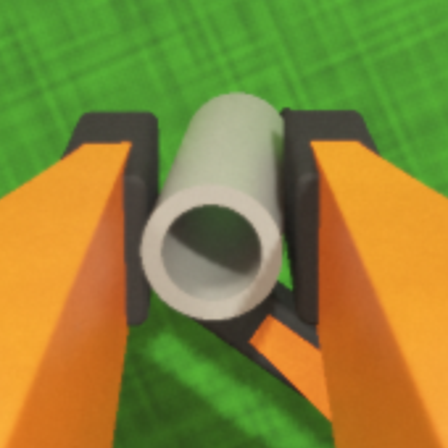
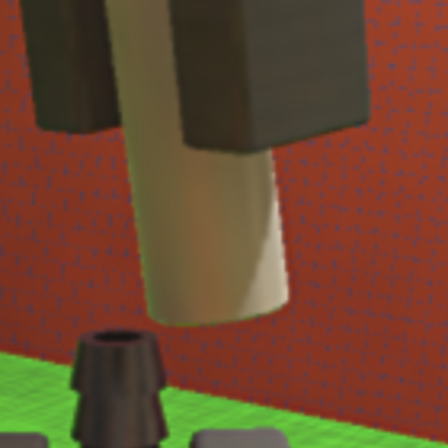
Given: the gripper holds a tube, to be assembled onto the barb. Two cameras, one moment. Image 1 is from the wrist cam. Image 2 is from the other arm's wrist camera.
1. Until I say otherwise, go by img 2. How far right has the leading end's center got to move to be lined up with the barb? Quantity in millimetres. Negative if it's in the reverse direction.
-9.5
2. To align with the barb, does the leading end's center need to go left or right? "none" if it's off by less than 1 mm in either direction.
Left
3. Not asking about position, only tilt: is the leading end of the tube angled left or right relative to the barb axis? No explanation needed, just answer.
Right
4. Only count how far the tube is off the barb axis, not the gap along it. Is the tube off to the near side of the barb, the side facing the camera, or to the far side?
far
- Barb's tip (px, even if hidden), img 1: (239, 232)
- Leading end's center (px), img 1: (237, 142)
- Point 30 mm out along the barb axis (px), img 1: (243, 290)
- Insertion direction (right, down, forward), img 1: [-0.01, -0.08, 1.00]
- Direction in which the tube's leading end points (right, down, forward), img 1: [0.06, -0.17, 0.98]
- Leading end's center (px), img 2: (218, 308)
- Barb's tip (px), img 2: (117, 336)
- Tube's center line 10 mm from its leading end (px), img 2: (205, 206)
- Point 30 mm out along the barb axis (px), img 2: (112, 2)
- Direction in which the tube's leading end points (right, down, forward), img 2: [0.14, 0.96, 0.24]
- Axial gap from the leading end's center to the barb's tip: 0.9 mm
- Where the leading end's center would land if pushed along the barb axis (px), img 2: (218, 317)
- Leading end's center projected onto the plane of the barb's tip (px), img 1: (237, 141)
